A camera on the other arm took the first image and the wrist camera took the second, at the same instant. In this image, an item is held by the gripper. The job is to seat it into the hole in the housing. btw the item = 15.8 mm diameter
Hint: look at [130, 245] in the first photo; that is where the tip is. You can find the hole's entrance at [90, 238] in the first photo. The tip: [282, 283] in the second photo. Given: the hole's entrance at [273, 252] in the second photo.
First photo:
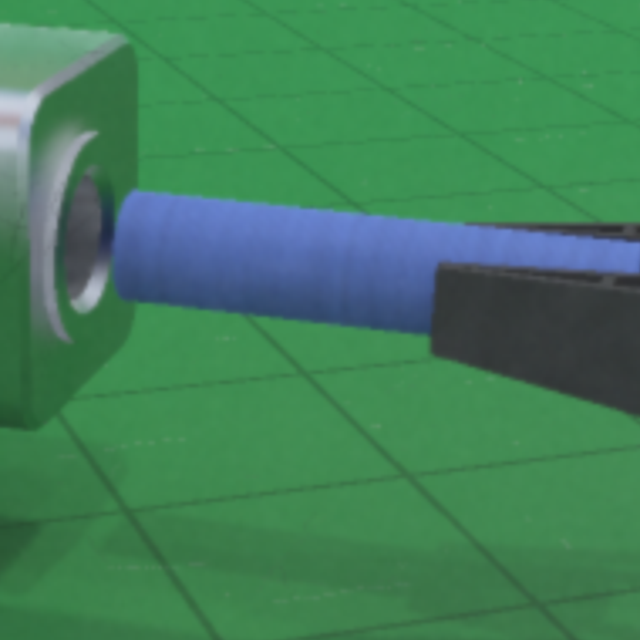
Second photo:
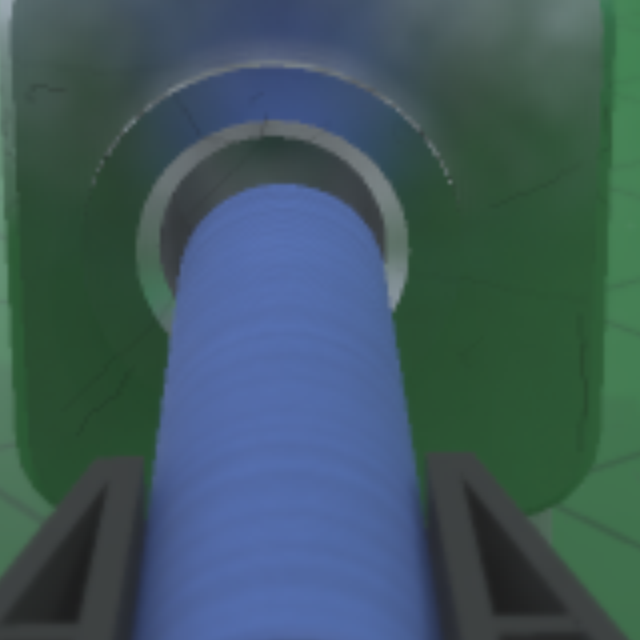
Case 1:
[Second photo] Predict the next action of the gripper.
It's lined up and straight, so push it straight in.
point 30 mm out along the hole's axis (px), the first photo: [292, 261]
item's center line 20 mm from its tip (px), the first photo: [264, 260]
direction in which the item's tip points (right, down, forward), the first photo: [-0.96, -0.12, 0.25]
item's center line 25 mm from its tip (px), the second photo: [284, 402]
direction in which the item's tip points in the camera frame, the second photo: [-0.06, -0.29, 0.95]
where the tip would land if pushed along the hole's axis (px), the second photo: [282, 260]
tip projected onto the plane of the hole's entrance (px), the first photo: [92, 241]
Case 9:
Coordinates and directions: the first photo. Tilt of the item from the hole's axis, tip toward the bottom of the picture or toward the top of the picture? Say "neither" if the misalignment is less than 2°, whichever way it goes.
neither
